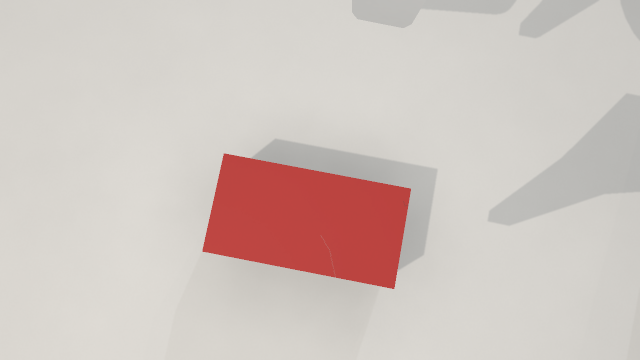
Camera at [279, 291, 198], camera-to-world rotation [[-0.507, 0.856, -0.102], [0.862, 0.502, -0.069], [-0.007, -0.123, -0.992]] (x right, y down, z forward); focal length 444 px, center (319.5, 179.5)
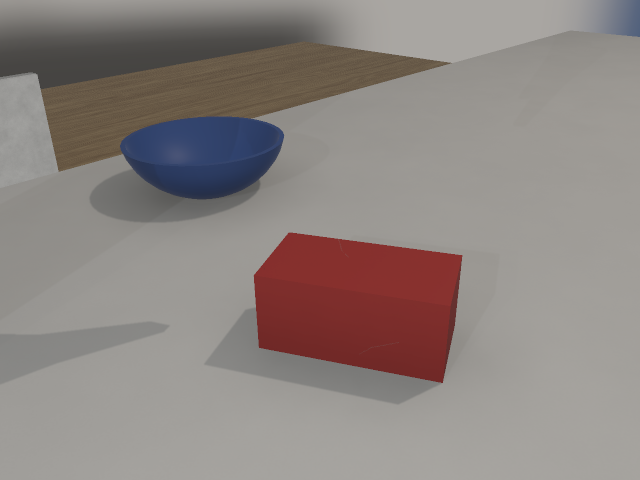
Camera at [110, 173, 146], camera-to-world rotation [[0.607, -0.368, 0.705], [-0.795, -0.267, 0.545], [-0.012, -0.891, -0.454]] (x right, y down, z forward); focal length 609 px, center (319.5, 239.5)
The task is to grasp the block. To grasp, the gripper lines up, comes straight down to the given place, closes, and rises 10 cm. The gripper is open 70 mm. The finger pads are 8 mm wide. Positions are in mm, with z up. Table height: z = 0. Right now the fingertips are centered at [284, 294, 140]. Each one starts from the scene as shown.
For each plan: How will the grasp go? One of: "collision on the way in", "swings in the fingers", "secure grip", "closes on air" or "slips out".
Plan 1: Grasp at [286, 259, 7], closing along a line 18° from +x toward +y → secure grip
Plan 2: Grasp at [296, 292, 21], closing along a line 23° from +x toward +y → collision on the way in
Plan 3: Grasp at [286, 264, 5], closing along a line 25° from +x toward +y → secure grip
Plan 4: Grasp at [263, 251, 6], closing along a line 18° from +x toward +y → collision on the way in
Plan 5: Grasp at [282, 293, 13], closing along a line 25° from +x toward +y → secure grip
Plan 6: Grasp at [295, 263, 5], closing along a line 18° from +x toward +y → secure grip
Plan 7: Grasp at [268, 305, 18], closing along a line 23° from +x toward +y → secure grip
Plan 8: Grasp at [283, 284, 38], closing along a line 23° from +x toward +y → closes on air
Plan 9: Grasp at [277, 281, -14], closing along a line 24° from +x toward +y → collision on the way in
